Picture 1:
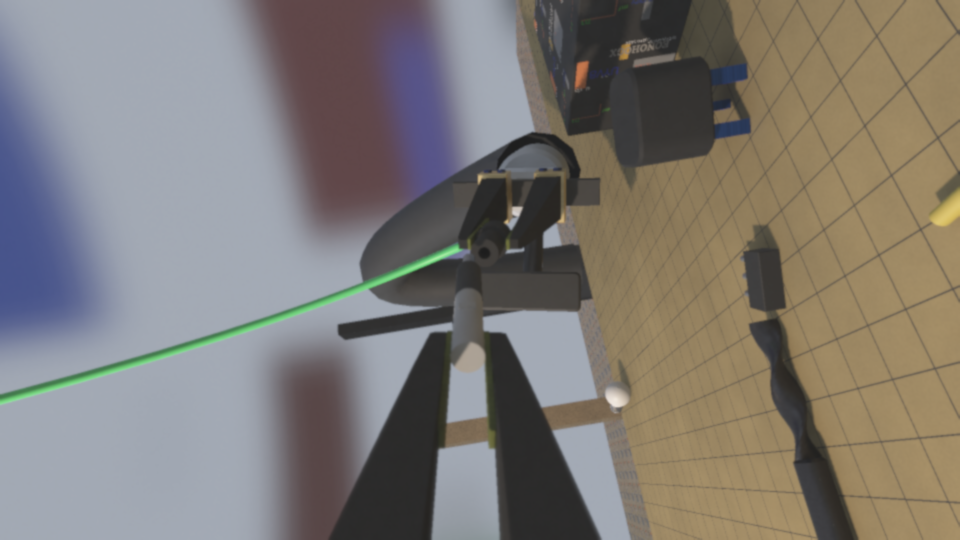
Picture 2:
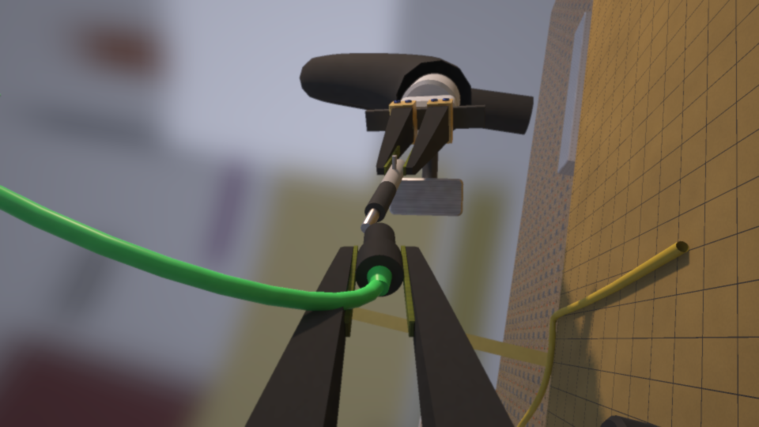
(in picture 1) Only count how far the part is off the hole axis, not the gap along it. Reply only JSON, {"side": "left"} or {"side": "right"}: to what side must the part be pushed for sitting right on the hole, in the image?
{"side": "right"}
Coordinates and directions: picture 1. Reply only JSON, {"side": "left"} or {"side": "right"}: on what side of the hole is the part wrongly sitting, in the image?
{"side": "left"}
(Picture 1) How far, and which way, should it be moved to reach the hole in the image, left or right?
4.6 mm right
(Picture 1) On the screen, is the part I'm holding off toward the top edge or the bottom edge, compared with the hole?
bottom
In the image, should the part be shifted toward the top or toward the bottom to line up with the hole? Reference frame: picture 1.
Toward the top
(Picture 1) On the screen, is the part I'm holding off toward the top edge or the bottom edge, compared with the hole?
bottom
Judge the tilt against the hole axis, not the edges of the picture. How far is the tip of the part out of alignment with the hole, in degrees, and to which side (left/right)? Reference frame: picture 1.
12 degrees, left
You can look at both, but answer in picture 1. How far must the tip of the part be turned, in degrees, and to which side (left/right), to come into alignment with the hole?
12 degrees, right
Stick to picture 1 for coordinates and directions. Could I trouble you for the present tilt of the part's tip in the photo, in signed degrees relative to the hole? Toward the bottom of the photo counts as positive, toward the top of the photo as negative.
-2°
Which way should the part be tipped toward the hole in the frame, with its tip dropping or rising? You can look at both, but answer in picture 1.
dropping
